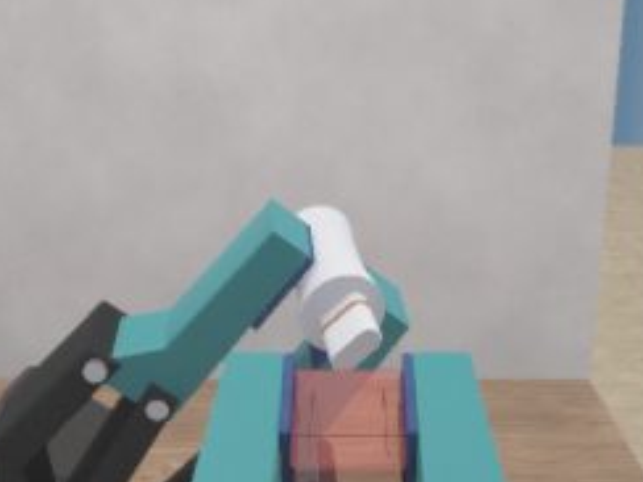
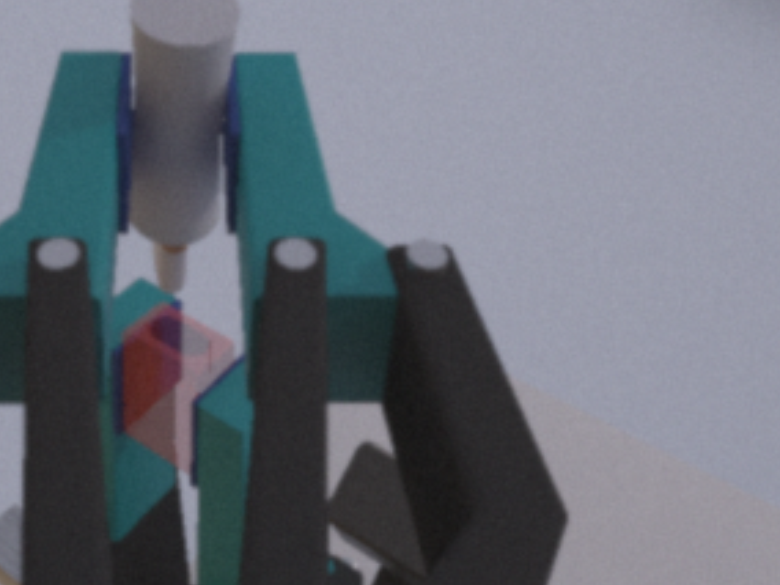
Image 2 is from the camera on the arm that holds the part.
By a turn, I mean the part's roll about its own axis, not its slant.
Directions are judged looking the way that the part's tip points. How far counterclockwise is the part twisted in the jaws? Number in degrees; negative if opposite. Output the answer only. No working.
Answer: +10

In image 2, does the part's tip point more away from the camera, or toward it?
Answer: away

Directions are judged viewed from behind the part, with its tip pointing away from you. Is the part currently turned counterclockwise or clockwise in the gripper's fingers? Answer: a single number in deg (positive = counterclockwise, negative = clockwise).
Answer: +10

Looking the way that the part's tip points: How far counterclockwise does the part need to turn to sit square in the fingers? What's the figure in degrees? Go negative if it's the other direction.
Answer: -10

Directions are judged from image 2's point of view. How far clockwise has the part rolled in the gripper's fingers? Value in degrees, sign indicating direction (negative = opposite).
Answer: -10
